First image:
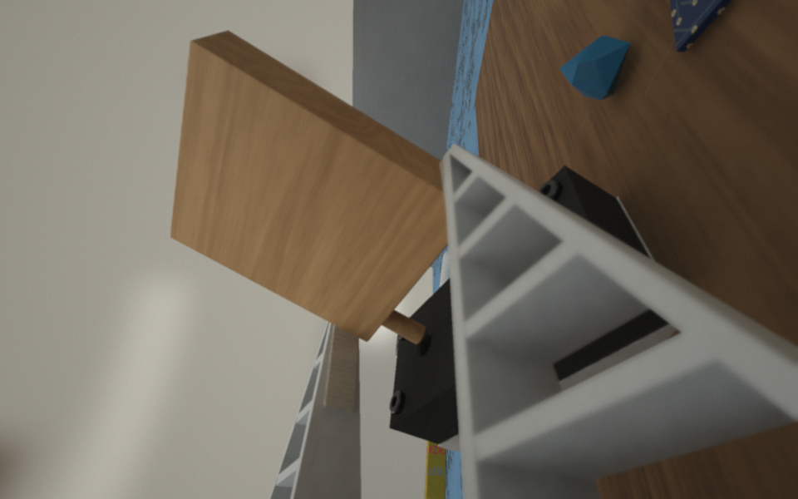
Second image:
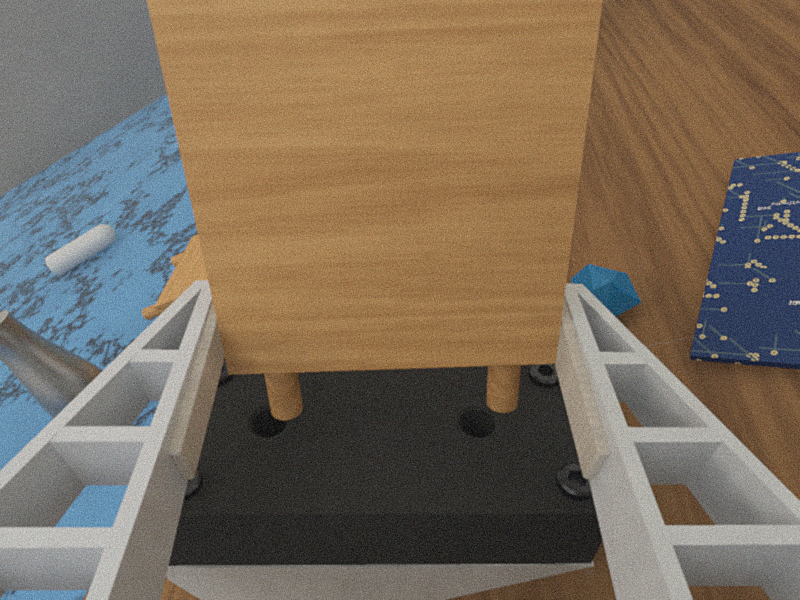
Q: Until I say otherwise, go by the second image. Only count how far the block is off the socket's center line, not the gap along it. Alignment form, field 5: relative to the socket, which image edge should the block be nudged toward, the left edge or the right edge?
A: Left edge
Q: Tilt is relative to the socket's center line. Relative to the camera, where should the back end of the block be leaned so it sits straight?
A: Toward the camera
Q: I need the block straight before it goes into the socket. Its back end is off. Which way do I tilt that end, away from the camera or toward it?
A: Toward the camera.
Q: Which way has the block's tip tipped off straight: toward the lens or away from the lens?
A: Toward the lens, by 10°.
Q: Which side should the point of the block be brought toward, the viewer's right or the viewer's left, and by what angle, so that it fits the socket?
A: The viewer's left, 3°
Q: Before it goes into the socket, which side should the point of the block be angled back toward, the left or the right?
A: It should be angled back toward the left.
